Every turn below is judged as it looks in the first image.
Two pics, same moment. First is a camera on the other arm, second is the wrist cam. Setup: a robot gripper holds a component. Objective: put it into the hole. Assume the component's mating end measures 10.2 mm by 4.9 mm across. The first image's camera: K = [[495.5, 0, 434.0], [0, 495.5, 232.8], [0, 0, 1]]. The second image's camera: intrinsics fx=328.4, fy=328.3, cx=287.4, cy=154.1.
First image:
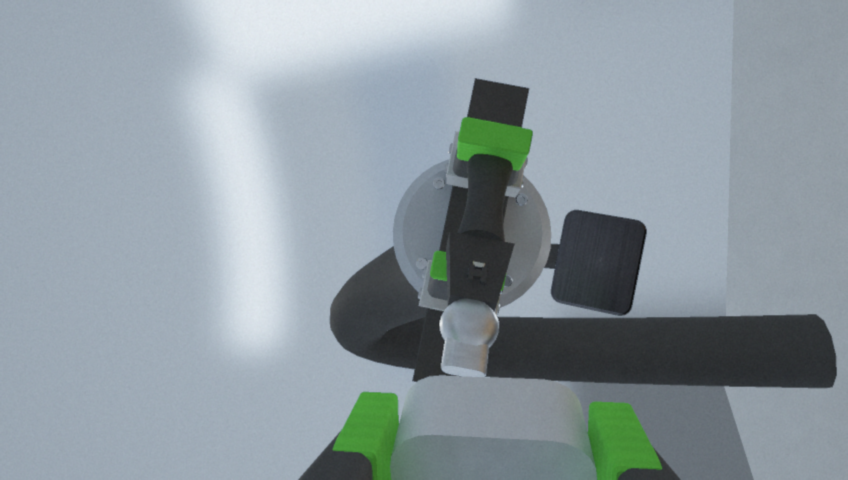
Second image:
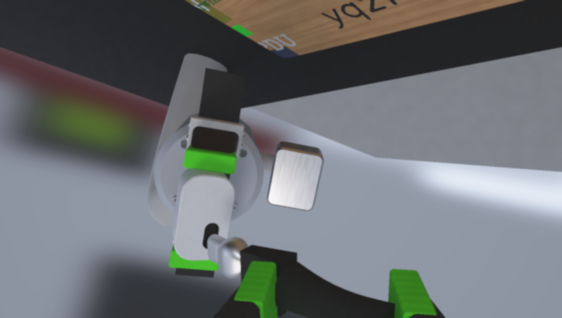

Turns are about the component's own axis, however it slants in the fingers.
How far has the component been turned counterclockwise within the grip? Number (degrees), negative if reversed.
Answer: 2
